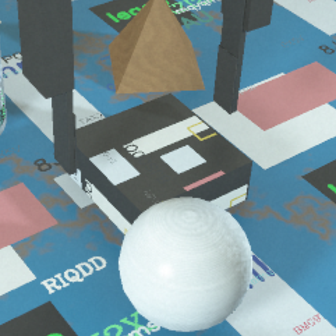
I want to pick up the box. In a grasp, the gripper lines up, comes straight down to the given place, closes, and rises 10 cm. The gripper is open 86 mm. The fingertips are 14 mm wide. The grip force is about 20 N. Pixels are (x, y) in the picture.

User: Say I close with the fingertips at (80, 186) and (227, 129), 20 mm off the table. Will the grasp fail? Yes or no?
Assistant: No
